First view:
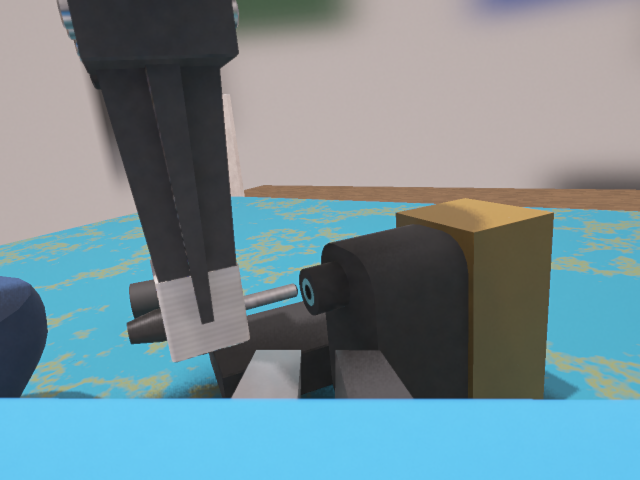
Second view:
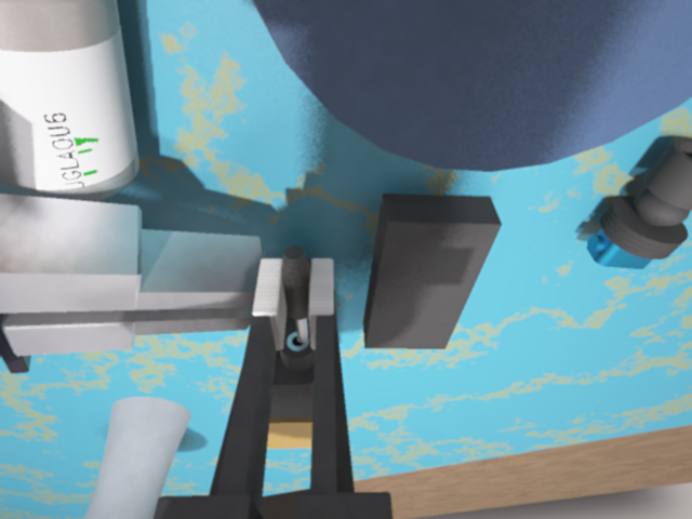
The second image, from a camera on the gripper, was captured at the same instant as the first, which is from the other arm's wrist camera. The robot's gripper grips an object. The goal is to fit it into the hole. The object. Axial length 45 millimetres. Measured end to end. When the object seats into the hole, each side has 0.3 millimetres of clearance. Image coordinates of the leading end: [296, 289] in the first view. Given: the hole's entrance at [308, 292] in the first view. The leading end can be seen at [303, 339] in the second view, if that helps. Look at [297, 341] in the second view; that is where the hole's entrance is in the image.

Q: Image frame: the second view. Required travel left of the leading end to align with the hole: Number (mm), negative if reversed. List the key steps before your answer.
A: Leading end at [303, 339], hole at [297, 341]
Gap along the axis ≈ 2.8 mm
Pushed straight in, it lands at [303, 343]
Its miss has a component of 5.3 px right
Scale that way ≈ 2.76 px/mm
Offset = 5.3 / 2.76 = 1.9 mm
Answer: 1.9
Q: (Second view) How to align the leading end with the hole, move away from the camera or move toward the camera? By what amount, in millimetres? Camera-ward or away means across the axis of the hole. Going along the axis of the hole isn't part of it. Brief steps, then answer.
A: The second view: leading end at [303, 339], hole at [297, 341]
The first view: leading end at [296, 289], hole at [308, 292]
Let g be the gap along the axis, d the offset away from the second view's camera, and s the offset to the right in the second view
s ≈ 1.9 mm
In the second view it looks 0.5 mm out along the axis: 0.53 g + 0.85 d - 0.01 s = 0.5
In the first view it looks 3.2 mm out along the axis: 0.94 g + 0.09 d + 0.32 s = 3.2
Solving: g = 2.9 mm, d = -1.2 mm
Answer: Away, 1.2 mm
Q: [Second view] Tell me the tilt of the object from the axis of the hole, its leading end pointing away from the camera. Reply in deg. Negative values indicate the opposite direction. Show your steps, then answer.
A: If it were straight, the object would be seen about 32° from end-on
It's seen about 32° from end-on
Its tail end leans 32 - 32 = 0°
Answer: 0
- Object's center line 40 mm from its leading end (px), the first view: [149, 328]
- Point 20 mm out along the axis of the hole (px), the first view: [240, 310]
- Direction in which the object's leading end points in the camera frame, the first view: [0.90, -0.20, 0.39]
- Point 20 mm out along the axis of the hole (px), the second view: [293, 308]
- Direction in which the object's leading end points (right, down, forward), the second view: [-0.02, 0.67, 0.74]
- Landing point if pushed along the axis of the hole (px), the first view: [305, 287]
